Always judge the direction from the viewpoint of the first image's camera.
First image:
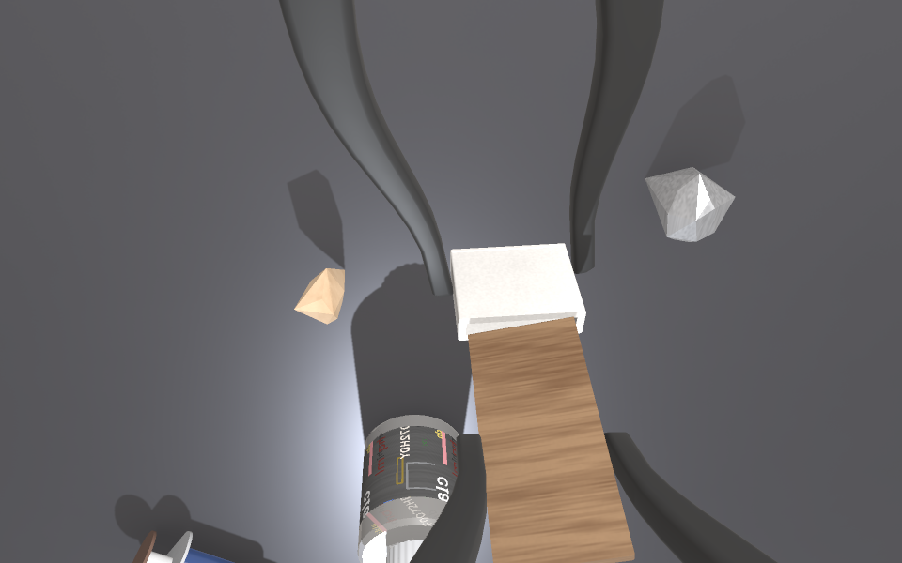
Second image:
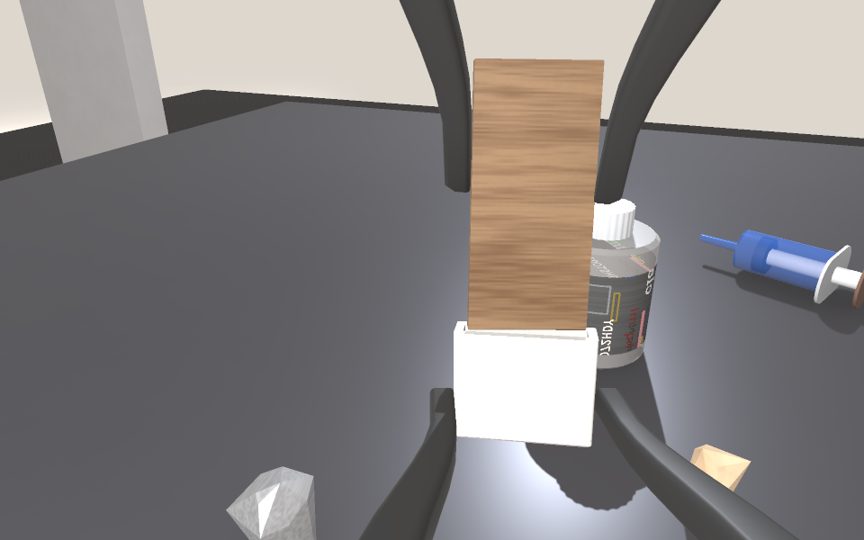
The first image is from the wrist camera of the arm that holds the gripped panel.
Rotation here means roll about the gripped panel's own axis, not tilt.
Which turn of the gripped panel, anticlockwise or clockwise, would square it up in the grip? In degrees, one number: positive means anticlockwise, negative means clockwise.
-11
